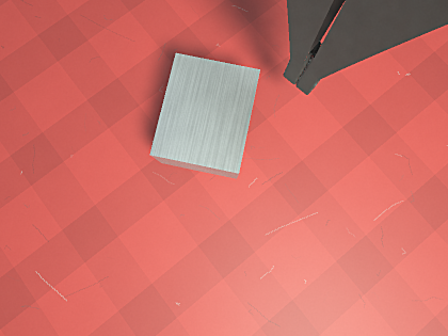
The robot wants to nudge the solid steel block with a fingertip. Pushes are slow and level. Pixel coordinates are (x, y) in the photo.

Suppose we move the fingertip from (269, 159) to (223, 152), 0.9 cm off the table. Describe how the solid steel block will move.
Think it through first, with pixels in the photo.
In the photo, it goes mostly left.
The center of mass is at (207, 119).
The push's line passes below the center of mass.
Pushing left, below the center of mass, turns it clockwise.
Answer: It slides, and turns clockwise by about 25° (seen from above).
